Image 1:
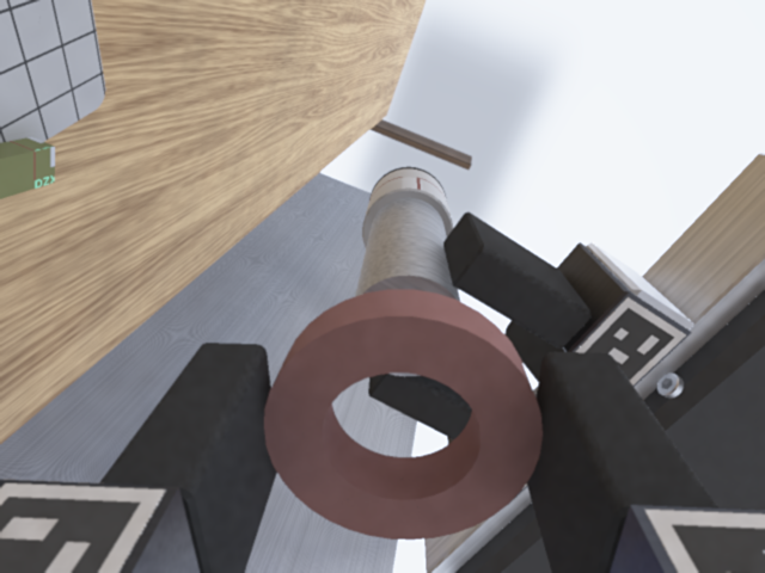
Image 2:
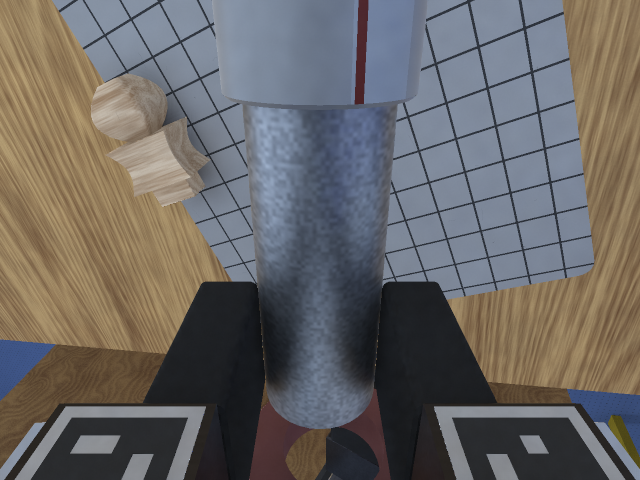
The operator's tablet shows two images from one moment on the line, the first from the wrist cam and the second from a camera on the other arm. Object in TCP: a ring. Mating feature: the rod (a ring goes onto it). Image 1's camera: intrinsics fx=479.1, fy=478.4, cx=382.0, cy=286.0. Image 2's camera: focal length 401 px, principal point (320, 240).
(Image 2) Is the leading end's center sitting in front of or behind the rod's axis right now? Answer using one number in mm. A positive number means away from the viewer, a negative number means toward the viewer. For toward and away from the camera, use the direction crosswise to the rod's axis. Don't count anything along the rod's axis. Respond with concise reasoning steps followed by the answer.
Image 2: leading end at (333, 444), rod at (319, 382)
Image 1: leading end at (402, 401), rod at (406, 328)
Let g be the gap along the axis, d the offset away from image 2's camera, and s the offset to the right in image 2
s ≈ 3.1 mm
In image 2 it looks 13.2 mm out along the axis: 0.68 g - 0.73 d + 0.02 s = 13.2
In image 1 it looks -0.7 mm across the axis (right is positive): -0.86 d - 0.52 s = -0.7
Solving: g = 18.2 mm, d = -1.1 mm
=> -1.1
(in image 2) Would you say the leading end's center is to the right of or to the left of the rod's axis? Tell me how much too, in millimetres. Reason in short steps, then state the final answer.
Leading end at (333, 444), rod at (319, 382)
Gap along the axis ≈ 18.0 mm
Pushed straight on, it lands at (334, 386)
Its miss has a component of 14.9 px to the right
Scale that way ≈ 4.83 px/mm
Offset = 14.9 / 4.83 = 3.1 mm
=> 3.1 mm right
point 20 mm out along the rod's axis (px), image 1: (406, 393)
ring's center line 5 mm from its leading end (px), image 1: (401, 421)
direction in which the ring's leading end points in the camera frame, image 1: [0.06, -0.38, 0.92]
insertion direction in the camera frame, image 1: [0.05, -0.42, 0.91]
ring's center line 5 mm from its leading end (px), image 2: (332, 457)
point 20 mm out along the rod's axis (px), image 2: (319, 445)
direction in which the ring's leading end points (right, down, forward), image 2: [0.03, -0.88, -0.48]
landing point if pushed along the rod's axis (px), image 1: (403, 342)
